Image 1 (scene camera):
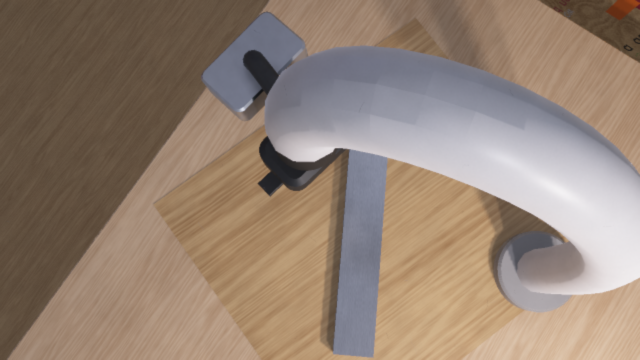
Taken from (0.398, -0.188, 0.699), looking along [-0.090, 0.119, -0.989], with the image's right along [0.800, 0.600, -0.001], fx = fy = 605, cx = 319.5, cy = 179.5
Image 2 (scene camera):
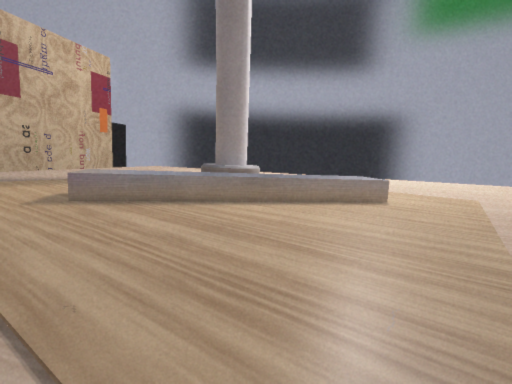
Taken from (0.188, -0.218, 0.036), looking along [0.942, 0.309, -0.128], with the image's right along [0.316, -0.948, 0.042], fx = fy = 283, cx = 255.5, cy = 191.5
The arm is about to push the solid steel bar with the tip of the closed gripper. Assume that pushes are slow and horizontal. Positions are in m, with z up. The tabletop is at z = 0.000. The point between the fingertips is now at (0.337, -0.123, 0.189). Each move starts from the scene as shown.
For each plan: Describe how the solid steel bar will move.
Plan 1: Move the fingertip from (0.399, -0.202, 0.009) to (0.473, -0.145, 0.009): It slides, and turns counterclockwise by about 30° (seen from above).
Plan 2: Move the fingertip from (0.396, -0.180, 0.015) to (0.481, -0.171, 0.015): It slides, and turns counterclockwise by about 25° (seen from above).
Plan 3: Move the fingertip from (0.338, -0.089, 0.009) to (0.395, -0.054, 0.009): It slides, and turns clockwise by about 20° (seen from above).
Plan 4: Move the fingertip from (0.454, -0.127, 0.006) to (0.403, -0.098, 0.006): It slides, and turns counterclockwise by about 5° (seen from above).
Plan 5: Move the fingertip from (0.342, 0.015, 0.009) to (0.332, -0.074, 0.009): It slides, and turns counterclockwise by about 10° (seen from above).
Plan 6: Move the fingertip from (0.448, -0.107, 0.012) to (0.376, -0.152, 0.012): It slides, and turns counterclockwise by about 25° (seen from above).
